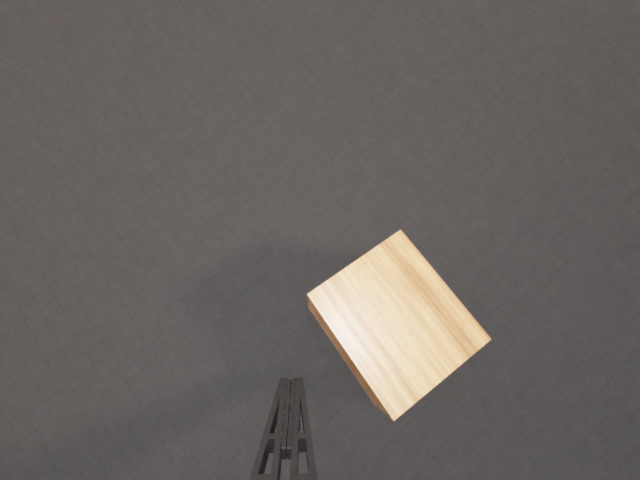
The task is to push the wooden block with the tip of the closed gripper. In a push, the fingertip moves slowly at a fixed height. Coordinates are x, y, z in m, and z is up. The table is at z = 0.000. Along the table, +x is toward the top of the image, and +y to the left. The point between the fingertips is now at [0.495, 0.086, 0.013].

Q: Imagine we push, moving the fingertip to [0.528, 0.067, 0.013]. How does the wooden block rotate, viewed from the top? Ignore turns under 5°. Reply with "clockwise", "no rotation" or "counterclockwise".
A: clockwise
